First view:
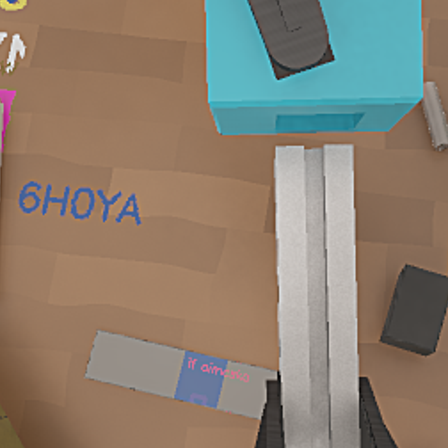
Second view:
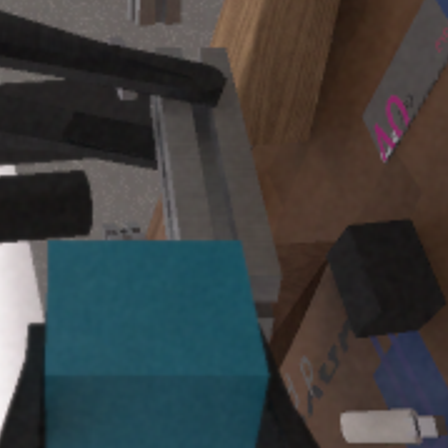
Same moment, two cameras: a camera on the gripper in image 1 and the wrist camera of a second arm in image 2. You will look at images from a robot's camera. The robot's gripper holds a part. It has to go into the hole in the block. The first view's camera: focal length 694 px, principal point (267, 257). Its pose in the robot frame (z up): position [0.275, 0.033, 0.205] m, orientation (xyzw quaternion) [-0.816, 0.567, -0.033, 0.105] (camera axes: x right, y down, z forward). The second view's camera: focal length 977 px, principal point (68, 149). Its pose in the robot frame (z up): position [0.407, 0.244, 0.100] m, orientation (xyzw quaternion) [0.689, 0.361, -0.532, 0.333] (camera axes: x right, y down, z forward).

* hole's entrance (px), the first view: (317, 122)
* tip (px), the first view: (311, 151)
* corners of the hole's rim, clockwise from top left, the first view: (276, 115), (365, 113), (353, 129), (274, 131)
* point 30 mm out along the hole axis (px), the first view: (320, 242)
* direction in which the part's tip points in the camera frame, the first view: [-0.02, -1.00, 0.00]
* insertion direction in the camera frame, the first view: [-0.02, -1.00, 0.00]
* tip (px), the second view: (228, 309)
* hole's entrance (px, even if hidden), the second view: (151, 327)
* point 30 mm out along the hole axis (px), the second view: (142, 230)
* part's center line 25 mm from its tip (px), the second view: (214, 230)
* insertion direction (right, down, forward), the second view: [0.00, 0.61, -0.79]
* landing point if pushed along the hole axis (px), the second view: (231, 326)
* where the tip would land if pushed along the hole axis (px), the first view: (310, 134)

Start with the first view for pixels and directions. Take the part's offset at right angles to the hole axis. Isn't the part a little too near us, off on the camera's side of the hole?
No

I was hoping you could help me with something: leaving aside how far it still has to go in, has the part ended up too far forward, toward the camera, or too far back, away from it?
back

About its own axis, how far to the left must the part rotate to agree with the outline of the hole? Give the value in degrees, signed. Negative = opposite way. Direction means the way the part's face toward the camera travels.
0

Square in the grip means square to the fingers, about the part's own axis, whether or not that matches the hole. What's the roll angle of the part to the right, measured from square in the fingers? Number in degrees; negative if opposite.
0

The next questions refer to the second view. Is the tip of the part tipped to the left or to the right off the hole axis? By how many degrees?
0°
